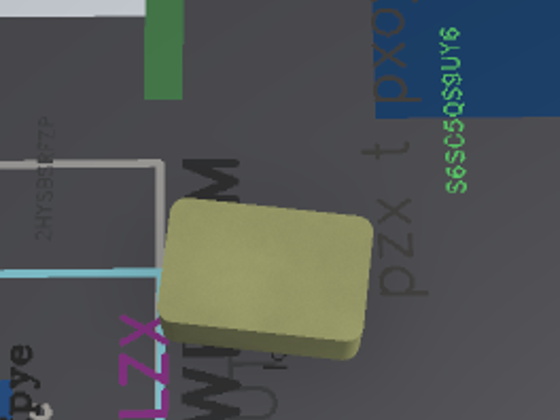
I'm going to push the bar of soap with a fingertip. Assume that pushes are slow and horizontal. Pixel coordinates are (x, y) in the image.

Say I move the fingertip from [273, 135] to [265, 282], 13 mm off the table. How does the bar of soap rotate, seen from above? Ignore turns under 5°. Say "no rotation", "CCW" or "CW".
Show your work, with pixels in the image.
In the image, it goes mostly down.
The center of mass is at [265, 279].
The push's line passes through the center of mass.
Pushing down, through the center of mass, slides it with almost no turn.
Answer: no rotation
